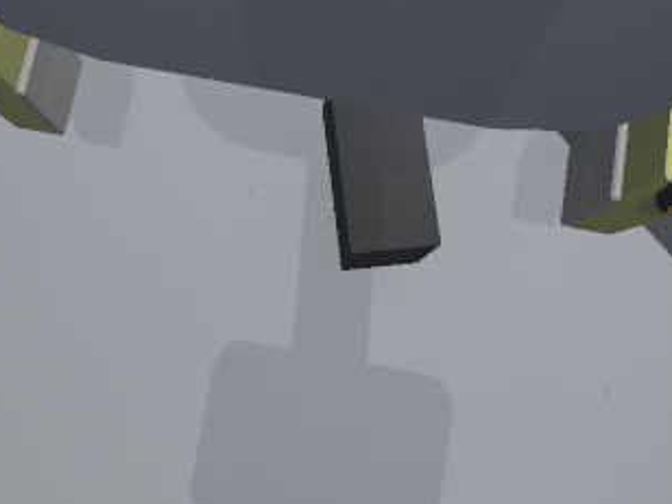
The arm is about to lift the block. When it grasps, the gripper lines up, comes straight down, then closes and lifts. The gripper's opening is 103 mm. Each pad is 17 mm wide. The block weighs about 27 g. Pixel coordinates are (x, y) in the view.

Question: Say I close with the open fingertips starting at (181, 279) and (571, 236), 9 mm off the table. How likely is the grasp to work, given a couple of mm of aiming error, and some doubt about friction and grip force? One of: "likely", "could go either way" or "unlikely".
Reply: likely
